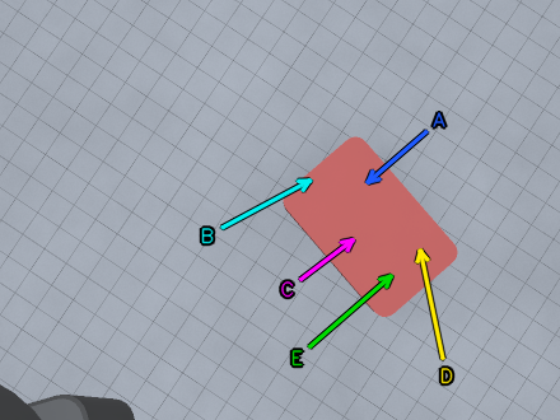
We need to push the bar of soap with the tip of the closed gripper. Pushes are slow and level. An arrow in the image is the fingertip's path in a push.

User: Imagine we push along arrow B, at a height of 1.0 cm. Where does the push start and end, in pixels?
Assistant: From (222, 227) to (309, 180)

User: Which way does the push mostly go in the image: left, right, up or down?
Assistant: right

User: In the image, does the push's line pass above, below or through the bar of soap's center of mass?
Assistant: Above it

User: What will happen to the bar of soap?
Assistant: It slides, and turns clockwise by about 15° (seen from above).
